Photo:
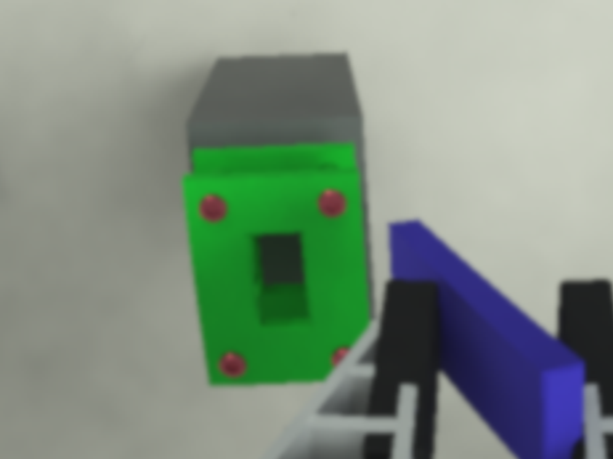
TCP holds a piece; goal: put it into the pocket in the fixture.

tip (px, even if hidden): [404, 265]
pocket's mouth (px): [280, 282]
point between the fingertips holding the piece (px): [498, 313]
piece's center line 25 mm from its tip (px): [465, 330]
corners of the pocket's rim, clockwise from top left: [249, 236], [300, 233], [309, 326], [260, 328]
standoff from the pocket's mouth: 35 mm
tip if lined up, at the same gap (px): [277, 370]
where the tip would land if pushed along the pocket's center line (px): [384, 193]
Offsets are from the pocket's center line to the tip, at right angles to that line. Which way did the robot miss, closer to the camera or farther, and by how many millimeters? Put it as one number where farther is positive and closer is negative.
-17 mm
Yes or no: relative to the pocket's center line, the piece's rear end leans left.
no
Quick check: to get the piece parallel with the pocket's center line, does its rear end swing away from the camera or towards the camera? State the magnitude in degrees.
1° away
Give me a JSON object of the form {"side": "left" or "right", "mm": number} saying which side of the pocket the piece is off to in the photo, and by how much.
{"side": "right", "mm": 22}
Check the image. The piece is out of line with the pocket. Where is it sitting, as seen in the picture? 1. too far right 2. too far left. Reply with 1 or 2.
1
